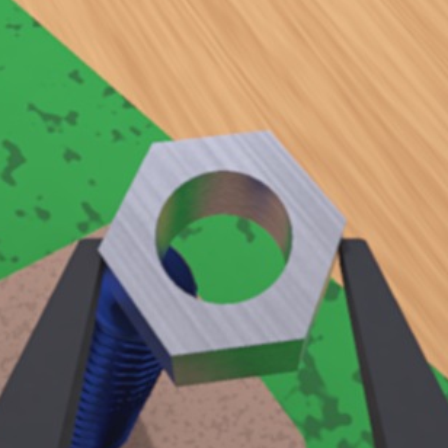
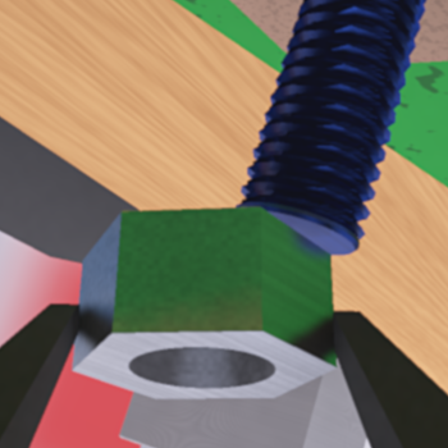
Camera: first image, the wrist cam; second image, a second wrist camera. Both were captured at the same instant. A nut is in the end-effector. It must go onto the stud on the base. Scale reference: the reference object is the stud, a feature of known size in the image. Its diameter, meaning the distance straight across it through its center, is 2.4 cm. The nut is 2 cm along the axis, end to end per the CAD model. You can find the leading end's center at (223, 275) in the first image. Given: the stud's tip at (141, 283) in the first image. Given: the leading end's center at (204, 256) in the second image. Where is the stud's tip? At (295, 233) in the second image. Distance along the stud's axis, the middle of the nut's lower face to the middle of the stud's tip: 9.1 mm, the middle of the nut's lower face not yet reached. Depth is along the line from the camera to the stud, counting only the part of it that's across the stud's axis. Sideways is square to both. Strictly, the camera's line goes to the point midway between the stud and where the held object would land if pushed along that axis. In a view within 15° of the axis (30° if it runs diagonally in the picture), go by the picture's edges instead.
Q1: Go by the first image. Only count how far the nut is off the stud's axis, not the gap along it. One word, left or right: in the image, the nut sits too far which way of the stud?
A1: right

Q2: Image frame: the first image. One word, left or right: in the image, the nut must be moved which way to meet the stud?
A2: left

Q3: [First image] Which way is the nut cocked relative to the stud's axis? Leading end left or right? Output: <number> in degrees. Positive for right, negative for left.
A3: +10.5

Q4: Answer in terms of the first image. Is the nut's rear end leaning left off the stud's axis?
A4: yes

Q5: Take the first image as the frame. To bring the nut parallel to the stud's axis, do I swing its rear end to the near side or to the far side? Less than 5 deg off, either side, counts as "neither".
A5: far side
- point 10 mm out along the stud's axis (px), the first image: (153, 255)
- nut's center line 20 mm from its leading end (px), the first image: (223, 235)
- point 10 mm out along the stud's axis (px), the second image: (280, 286)
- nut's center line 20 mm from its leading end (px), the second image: (202, 366)
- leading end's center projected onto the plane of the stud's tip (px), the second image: (219, 208)
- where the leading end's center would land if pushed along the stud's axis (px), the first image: (210, 299)

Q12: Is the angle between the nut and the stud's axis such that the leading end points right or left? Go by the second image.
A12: left

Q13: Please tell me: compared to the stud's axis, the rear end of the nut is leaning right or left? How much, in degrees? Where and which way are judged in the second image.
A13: right, 15.8 deg

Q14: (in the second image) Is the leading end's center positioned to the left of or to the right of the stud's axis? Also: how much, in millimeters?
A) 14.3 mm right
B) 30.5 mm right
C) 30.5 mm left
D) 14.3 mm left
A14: D

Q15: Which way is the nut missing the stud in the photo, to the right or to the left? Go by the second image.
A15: It's missing it to the left.
